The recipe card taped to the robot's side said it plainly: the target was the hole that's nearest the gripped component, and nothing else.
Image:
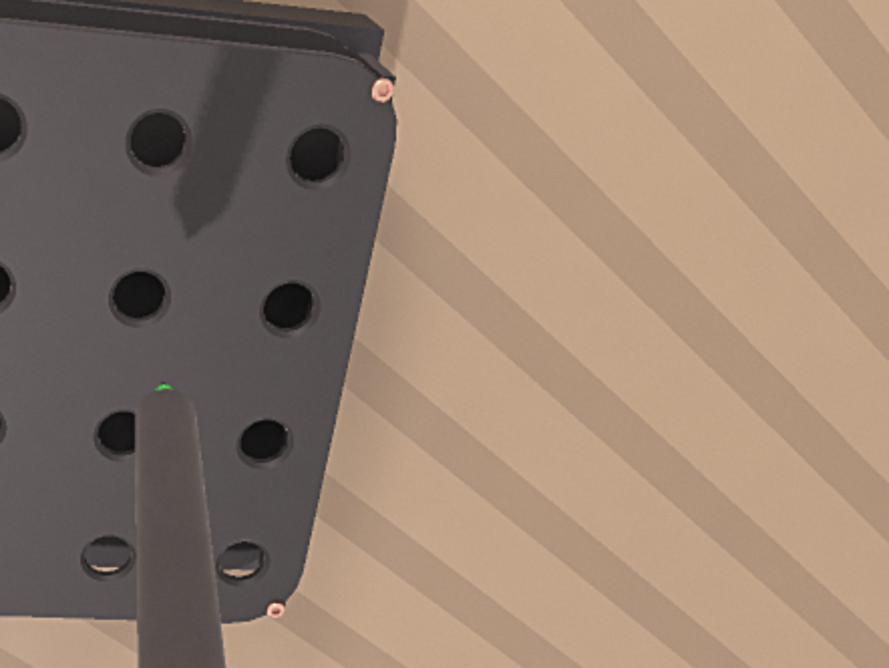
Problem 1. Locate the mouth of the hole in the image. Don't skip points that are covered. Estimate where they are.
(139, 298)
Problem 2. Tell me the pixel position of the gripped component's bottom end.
(163, 385)
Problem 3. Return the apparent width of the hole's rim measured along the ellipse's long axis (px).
53 px
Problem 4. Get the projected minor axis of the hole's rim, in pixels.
49 px
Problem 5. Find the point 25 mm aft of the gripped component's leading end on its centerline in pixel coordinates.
(166, 436)
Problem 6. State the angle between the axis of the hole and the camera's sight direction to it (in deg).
23 degrees
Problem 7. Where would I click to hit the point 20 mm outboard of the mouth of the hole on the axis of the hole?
(150, 335)
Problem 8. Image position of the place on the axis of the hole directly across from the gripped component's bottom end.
(161, 376)
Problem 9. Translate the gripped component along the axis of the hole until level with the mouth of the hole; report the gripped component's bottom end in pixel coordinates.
(141, 306)
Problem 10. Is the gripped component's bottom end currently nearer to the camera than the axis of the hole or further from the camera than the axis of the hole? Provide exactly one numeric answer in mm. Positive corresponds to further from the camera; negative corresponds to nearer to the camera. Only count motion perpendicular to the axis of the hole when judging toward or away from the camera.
1.9
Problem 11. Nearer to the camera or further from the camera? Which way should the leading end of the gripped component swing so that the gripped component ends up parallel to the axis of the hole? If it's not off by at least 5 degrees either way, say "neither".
nearer
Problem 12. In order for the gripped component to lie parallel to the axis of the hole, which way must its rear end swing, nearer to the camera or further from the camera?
further
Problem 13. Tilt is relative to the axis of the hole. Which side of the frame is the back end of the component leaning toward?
Left
